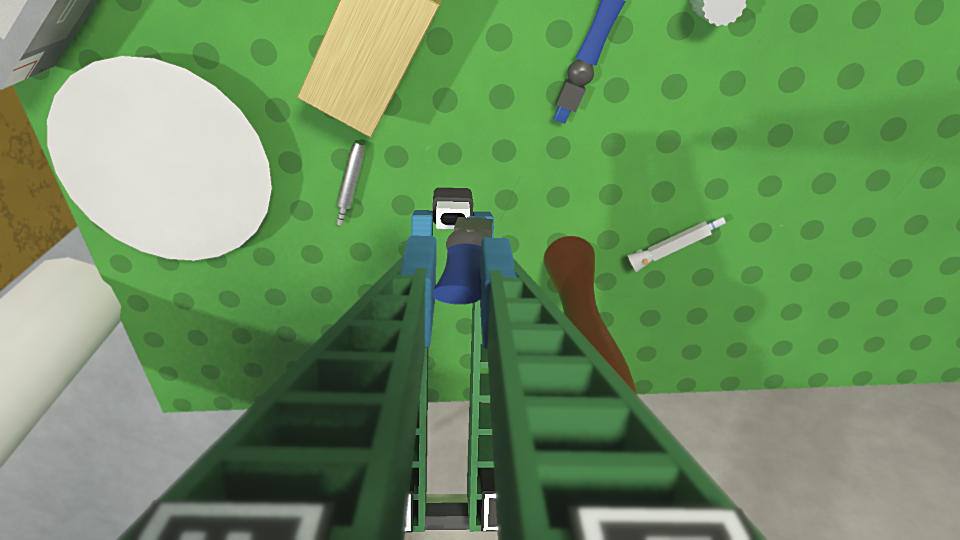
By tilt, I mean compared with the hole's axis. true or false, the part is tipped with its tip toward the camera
false

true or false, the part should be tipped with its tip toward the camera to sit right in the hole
true

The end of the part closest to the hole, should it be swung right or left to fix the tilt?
It should be swung left.

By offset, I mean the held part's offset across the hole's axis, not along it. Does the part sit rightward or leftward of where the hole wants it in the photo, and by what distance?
Rightward, 8.1 mm

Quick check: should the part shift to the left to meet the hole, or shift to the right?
It should shift to the left.
